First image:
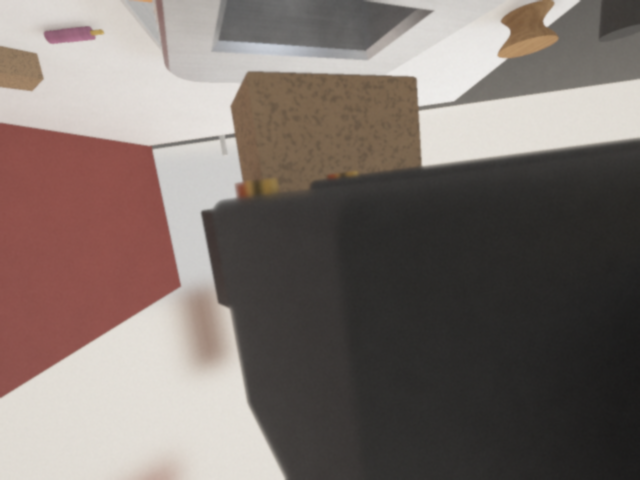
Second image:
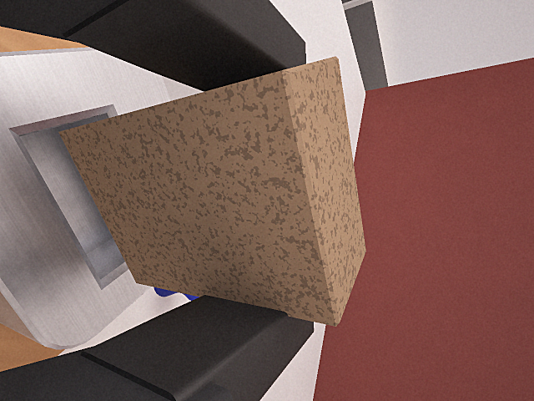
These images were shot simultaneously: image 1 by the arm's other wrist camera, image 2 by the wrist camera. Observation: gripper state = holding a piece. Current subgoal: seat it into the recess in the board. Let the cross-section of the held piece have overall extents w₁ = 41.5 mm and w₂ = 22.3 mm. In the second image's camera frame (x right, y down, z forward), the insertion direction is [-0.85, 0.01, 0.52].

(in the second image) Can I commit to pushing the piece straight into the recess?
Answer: Yes. It's lined up and straight, so guide it straight in.
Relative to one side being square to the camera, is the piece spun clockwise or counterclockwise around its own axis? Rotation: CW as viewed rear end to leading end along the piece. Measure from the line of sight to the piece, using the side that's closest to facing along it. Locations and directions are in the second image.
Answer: counterclockwise
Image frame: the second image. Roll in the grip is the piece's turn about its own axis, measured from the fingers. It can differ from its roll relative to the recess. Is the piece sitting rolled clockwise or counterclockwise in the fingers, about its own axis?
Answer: counterclockwise
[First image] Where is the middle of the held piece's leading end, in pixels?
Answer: [320, 89]
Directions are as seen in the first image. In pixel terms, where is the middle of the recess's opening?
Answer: [317, 32]
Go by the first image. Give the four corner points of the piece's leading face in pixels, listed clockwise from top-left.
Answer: [248, 70], [413, 75], [366, 101], [232, 102]
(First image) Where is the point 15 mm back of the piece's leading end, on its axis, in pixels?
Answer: [327, 151]
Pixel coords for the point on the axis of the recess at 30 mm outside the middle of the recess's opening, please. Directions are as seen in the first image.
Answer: [330, 159]
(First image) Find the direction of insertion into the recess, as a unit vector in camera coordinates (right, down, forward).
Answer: [-0.12, -0.98, -0.19]
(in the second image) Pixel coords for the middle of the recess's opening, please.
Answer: [107, 195]
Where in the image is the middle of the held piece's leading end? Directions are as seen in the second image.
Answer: [136, 195]
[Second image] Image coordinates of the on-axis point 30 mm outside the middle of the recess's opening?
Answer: [179, 192]
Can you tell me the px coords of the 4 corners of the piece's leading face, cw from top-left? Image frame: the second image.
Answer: [61, 134], [137, 112], [188, 237], [135, 279]
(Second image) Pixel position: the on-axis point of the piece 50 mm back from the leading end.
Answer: [304, 190]
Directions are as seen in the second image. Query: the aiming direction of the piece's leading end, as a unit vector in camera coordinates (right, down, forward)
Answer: [-0.85, 0.01, 0.53]
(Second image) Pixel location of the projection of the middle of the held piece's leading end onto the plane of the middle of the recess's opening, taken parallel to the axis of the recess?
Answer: [109, 196]
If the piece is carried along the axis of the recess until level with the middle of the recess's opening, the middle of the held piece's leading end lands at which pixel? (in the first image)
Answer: [314, 32]
